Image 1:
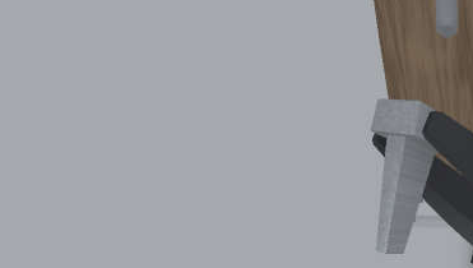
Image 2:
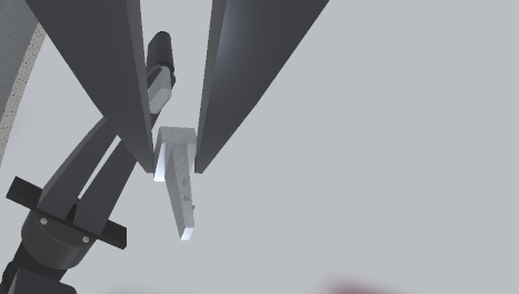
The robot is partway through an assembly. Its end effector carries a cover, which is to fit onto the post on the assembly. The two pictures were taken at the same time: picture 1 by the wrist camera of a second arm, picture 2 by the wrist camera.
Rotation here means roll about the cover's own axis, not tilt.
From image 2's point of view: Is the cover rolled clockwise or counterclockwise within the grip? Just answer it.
clockwise
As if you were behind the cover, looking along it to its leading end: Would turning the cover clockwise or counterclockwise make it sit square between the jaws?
counterclockwise
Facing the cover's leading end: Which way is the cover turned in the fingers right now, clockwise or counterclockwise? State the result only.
counterclockwise
